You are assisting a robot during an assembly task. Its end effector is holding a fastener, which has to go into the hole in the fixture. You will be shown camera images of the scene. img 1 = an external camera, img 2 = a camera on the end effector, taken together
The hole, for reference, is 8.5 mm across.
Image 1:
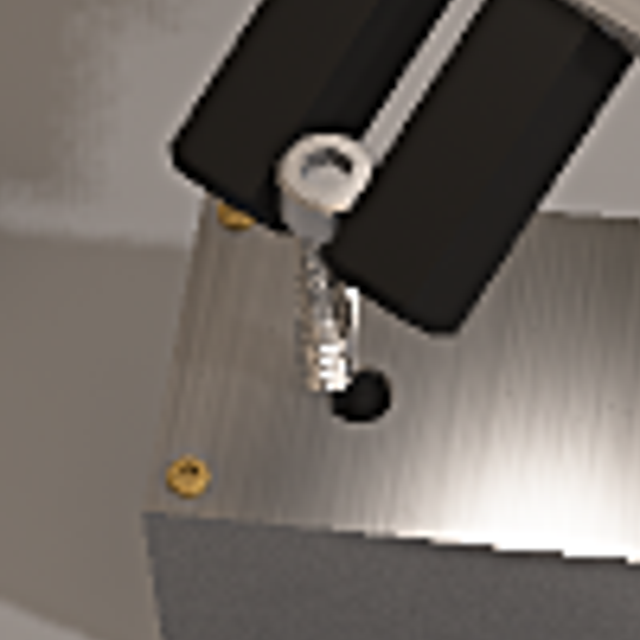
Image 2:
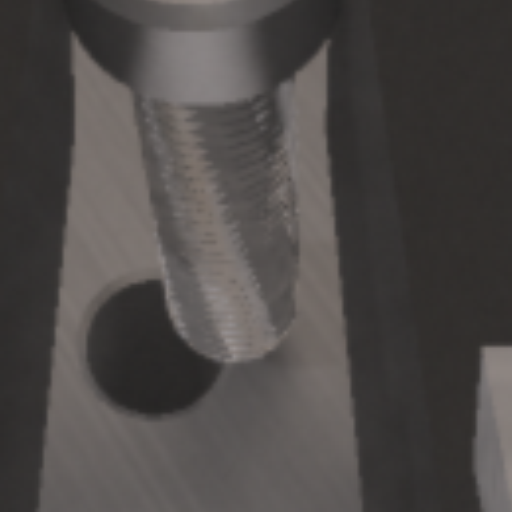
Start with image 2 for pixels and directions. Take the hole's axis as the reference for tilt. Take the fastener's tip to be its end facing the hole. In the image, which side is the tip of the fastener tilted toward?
Right

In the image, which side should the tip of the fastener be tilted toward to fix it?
Left

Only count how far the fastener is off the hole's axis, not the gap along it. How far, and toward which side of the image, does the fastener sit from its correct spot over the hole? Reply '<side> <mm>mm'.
right 5mm

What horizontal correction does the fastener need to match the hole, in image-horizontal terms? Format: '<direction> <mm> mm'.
left 5 mm

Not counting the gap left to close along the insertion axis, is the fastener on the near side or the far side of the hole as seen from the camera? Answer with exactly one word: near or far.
far
